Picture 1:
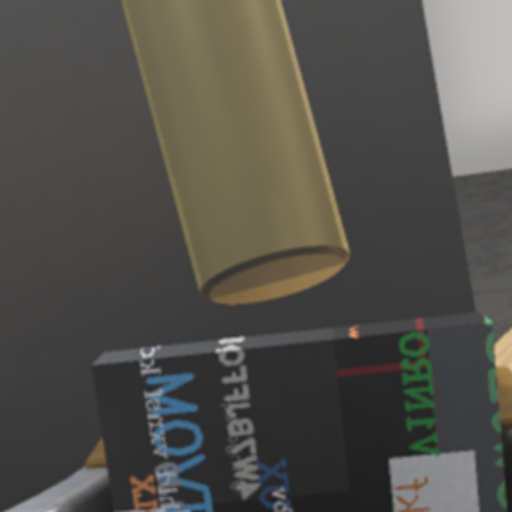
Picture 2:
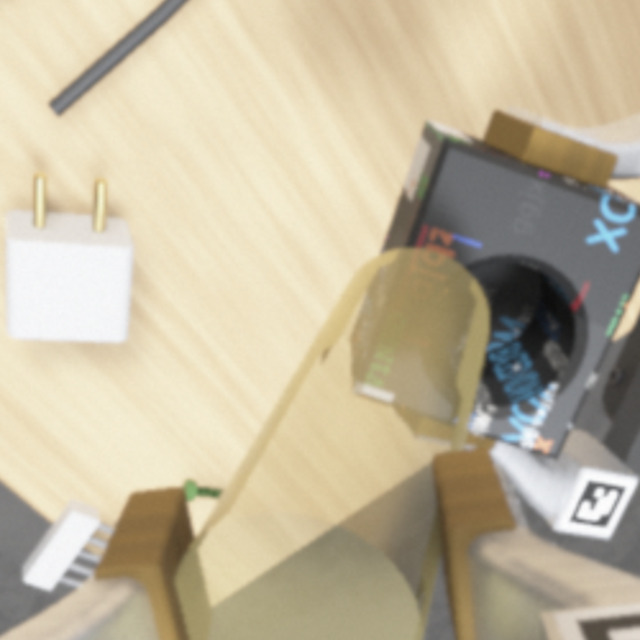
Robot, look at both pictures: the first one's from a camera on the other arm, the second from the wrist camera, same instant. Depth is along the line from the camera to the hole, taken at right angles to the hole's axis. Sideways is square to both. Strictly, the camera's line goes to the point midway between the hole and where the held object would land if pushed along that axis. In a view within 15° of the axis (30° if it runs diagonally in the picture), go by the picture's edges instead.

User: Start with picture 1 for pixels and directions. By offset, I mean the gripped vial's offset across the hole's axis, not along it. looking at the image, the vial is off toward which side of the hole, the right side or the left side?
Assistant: the right side
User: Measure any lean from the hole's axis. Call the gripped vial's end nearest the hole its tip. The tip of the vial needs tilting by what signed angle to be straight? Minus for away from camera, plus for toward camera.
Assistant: -10.3°
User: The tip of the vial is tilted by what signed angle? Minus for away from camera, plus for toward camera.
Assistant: +10.3°
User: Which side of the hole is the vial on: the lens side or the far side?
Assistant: the far side
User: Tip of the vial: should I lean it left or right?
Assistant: Left.
